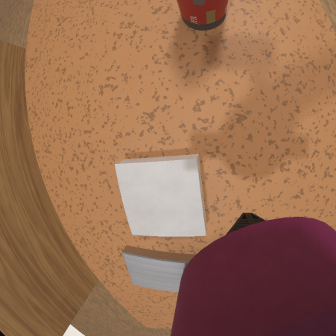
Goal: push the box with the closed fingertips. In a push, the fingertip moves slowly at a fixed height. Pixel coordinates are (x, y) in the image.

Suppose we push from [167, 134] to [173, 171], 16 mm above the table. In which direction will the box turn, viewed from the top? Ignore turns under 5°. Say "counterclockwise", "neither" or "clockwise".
clockwise
